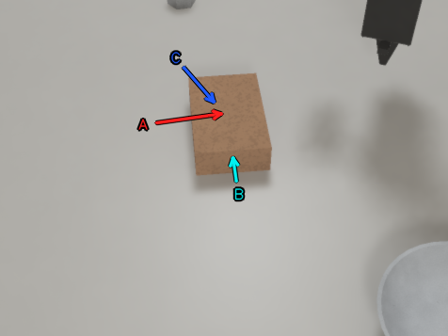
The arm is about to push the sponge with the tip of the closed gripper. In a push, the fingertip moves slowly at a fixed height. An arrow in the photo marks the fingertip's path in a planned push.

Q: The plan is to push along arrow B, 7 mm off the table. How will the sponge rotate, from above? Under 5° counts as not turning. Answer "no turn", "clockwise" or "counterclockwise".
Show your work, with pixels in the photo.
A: The push goes from (236, 181) to (233, 157).
In the photo, it goes mostly up.
The center of mass is at (227, 121). Projected to the push's height, it's at (227, 127).
The push's line passes through the center of mass.
Pushing up, through the center of mass, slides it with almost no turn.
Answer: no turn
